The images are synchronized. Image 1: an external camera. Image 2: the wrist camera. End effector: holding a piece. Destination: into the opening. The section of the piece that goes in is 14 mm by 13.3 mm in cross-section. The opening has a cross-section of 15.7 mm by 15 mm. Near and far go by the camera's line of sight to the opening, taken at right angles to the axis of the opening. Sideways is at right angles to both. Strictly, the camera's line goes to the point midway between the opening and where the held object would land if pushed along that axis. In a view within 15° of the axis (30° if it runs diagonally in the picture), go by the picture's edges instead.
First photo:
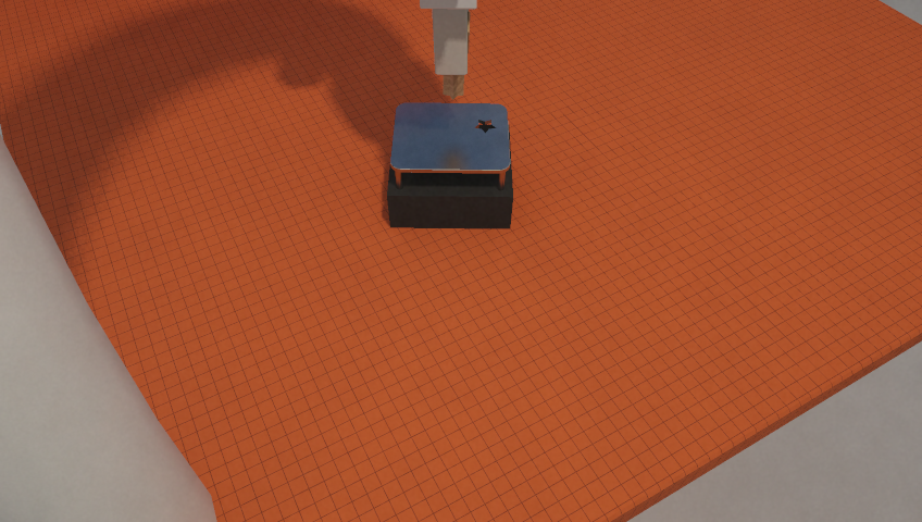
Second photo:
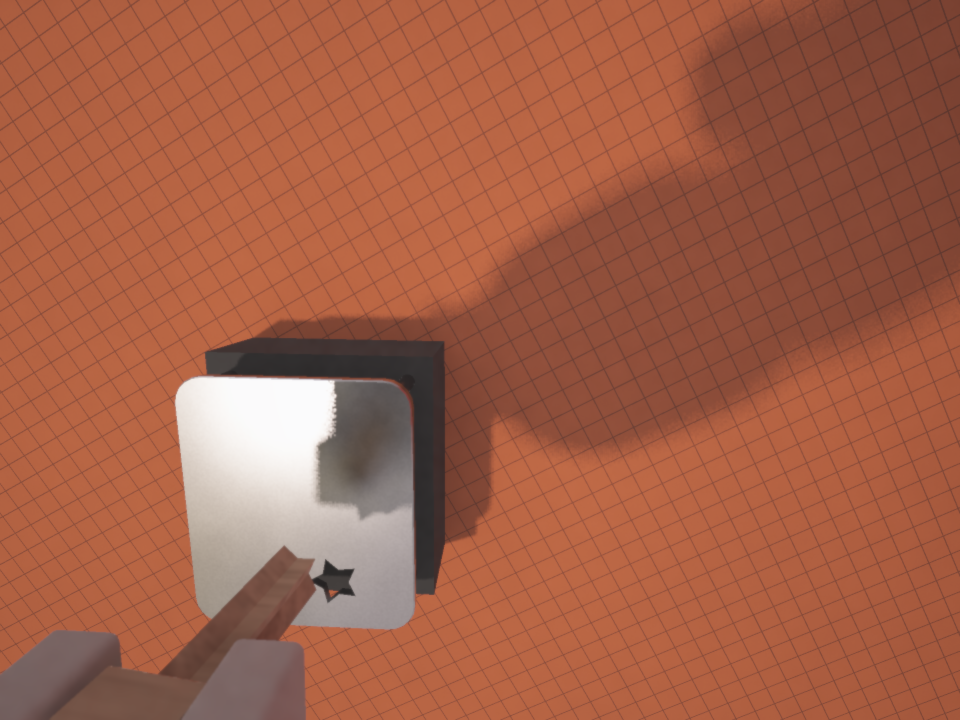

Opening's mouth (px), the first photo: (485, 125)
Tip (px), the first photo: (453, 92)
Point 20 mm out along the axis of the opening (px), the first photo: (486, 102)
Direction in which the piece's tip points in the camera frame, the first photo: [-0.02, 0.53, 0.85]
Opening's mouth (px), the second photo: (334, 581)
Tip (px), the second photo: (293, 571)
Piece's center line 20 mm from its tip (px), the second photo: (244, 628)
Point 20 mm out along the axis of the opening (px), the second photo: (310, 627)
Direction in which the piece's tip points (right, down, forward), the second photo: [0.17, -0.20, 0.97]
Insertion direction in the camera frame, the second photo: [0.05, -0.19, 0.98]
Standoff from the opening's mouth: 28.4 mm
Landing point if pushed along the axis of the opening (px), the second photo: (331, 515)
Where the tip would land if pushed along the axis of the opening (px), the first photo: (453, 125)

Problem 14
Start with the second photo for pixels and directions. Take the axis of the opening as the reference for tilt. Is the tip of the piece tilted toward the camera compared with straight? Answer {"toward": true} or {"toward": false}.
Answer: {"toward": true}

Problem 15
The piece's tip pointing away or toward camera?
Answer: toward

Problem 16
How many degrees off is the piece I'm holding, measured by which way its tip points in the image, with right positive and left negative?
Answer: 6°

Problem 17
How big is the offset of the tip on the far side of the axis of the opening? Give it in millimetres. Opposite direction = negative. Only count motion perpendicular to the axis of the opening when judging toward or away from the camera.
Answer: -19.7

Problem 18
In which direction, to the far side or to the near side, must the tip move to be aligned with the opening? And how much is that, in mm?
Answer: 19.7 mm to the far side

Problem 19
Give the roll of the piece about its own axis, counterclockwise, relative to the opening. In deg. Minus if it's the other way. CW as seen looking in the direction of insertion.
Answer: -1

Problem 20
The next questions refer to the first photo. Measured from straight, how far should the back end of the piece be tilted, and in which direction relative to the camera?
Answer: 7°, away from the camera

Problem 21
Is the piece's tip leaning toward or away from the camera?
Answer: It's leaning away from the camera.
